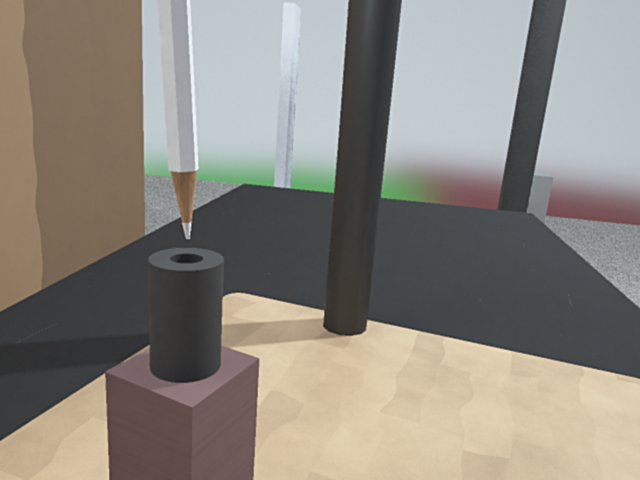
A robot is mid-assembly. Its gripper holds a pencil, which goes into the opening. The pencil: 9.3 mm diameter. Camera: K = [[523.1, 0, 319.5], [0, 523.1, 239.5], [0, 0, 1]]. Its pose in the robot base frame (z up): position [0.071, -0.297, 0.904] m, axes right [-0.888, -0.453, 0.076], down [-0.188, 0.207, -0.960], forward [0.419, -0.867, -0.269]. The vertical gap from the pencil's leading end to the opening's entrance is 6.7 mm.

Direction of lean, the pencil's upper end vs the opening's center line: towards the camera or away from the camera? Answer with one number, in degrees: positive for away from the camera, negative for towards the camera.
-1
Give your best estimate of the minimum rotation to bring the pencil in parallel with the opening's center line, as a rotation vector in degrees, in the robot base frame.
[3, -2, 0]
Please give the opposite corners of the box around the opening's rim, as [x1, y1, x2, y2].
[169, 253, 203, 263]
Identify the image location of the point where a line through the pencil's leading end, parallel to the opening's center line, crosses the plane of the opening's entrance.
(187, 258)
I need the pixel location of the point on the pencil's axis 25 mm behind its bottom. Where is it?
(183, 160)
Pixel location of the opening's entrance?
(186, 258)
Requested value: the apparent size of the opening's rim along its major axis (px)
33
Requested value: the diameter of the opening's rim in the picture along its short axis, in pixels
10
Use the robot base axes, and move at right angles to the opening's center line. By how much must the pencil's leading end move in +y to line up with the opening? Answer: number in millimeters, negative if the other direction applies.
0.1
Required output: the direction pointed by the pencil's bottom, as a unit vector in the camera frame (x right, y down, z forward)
[-0.02, 0.96, 0.30]
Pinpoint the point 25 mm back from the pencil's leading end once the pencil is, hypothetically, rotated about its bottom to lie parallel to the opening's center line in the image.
(188, 160)
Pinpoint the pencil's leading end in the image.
(187, 238)
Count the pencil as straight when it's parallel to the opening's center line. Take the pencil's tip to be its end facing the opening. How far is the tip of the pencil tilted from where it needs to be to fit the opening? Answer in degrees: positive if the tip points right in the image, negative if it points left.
+4°
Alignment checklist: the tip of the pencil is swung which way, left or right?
right
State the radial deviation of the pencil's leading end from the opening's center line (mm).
0.3
